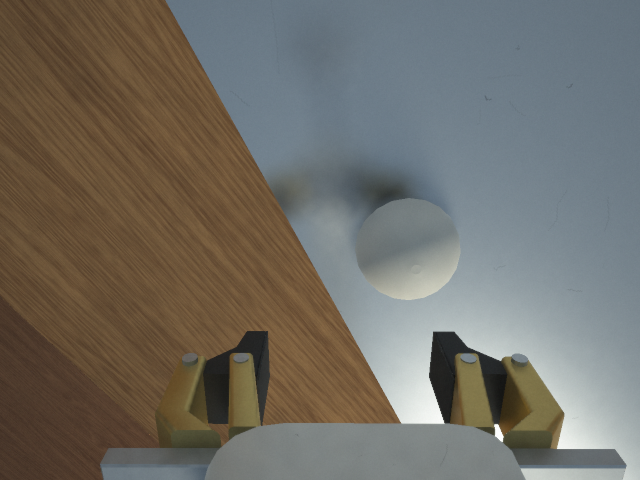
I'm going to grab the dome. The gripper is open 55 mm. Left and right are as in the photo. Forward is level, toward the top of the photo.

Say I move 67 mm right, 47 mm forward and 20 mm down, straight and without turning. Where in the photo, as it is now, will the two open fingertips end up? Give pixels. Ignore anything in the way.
(465, 204) and (625, 204)

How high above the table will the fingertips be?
61 mm

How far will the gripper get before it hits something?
All the way

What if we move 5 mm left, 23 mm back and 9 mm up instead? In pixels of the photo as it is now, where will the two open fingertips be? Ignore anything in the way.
(253, 426) and (415, 426)

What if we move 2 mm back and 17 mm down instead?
(273, 333) and (420, 333)

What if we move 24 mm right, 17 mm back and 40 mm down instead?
(335, 333) and (463, 334)

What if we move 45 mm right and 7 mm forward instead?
(402, 335) and (567, 336)

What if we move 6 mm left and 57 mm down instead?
(267, 280) and (389, 280)

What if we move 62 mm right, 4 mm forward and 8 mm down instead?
(448, 332) and (605, 332)

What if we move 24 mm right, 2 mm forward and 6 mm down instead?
(339, 339) and (496, 339)
